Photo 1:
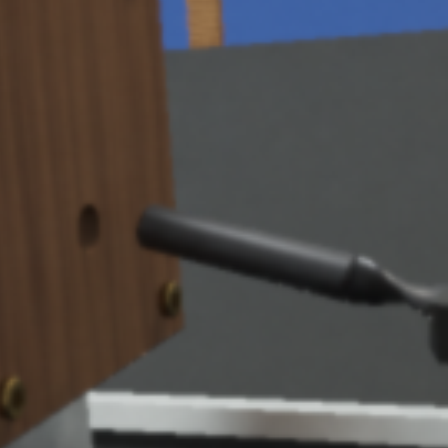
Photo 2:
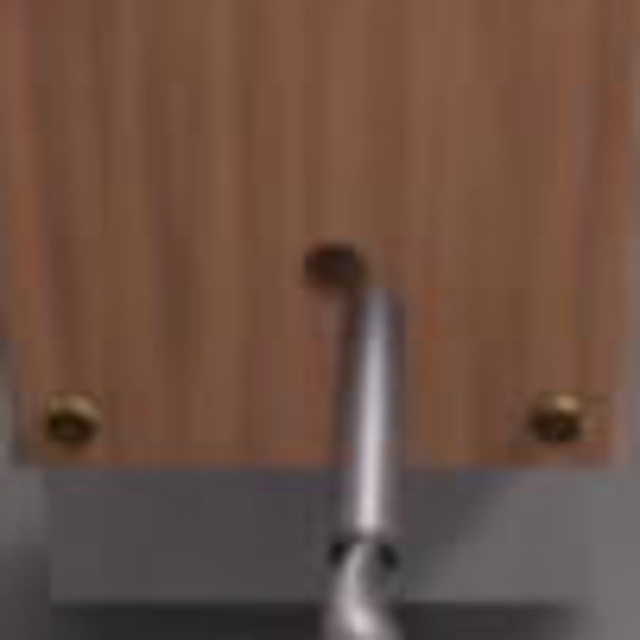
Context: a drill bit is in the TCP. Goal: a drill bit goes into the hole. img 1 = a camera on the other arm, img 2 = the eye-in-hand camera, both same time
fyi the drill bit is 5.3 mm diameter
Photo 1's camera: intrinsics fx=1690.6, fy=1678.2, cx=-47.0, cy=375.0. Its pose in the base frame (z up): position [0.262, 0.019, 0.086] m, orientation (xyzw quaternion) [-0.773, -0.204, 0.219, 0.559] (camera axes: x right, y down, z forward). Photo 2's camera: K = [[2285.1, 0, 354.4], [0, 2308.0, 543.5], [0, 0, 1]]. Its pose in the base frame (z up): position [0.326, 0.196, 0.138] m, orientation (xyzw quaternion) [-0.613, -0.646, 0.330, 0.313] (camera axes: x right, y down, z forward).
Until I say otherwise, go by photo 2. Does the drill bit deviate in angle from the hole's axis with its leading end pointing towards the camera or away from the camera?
towards
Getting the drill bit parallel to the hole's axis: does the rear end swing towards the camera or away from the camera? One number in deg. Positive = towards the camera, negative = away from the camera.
12.8
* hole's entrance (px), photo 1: [88, 228]
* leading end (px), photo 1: [145, 225]
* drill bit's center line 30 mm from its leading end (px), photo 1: [391, 289]
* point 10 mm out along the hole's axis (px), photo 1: [167, 229]
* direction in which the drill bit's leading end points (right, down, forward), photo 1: [-0.83, -0.28, 0.48]
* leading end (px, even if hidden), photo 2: [374, 312]
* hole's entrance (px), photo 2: [334, 273]
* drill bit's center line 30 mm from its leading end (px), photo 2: [361, 601]
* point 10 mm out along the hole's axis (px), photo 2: [333, 336]
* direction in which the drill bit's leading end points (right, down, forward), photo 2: [0.03, -0.75, 0.66]
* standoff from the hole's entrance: 0.6 cm
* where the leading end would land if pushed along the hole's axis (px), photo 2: [373, 277]
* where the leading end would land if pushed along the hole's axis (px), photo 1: [101, 225]
